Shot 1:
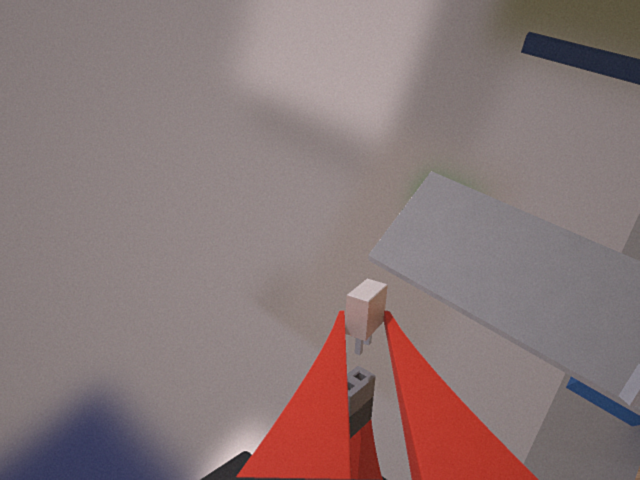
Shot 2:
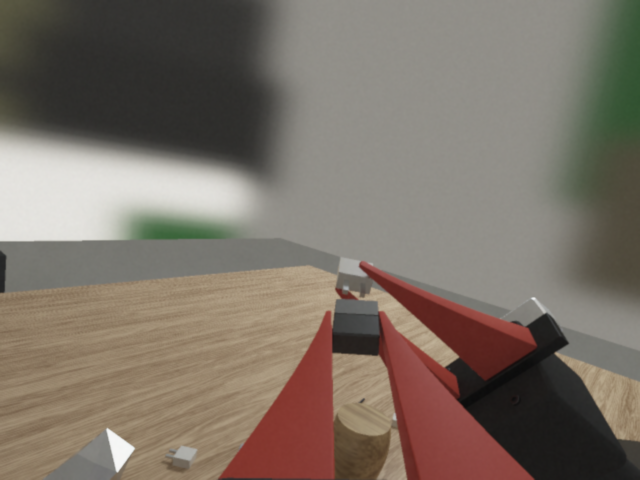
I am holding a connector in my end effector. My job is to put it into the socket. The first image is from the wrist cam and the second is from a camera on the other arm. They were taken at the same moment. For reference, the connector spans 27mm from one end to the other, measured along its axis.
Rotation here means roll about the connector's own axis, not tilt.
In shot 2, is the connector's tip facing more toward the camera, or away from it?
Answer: toward
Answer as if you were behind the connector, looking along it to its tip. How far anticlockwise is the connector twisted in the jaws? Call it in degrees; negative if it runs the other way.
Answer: -30
